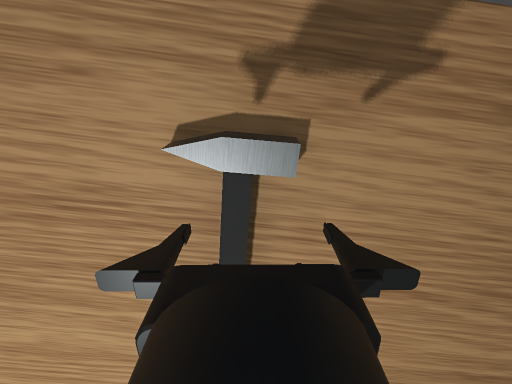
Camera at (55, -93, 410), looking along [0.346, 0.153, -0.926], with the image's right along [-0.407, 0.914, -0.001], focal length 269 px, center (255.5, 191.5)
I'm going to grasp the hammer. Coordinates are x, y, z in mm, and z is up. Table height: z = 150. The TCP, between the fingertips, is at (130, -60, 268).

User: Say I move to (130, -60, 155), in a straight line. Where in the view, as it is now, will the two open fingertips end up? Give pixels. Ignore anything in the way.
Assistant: (216, 171) and (297, 170)

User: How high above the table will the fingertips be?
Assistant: 5 mm

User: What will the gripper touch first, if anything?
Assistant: Nothing
